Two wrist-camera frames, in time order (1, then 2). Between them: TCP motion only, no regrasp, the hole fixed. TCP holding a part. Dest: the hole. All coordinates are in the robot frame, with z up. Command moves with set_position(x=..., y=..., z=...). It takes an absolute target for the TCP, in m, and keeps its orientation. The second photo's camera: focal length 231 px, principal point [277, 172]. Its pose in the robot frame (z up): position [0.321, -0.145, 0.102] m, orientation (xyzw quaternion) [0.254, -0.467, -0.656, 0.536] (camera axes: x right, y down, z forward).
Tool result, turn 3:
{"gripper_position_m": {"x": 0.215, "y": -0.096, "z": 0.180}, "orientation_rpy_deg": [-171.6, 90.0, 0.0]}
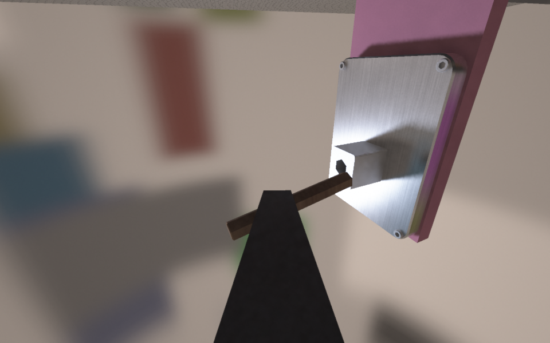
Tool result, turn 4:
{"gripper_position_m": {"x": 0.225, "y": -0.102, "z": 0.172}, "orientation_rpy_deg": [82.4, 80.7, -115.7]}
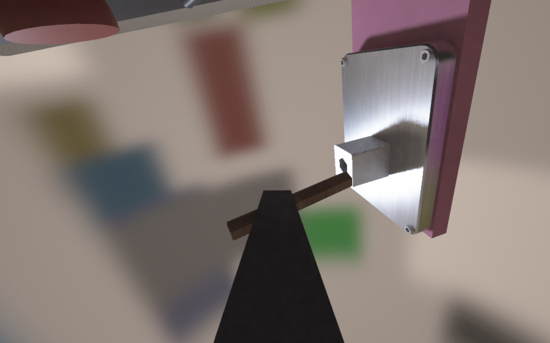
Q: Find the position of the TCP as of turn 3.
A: {"x": 0.215, "y": -0.096, "z": 0.180}
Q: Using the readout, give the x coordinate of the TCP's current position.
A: 0.225 m
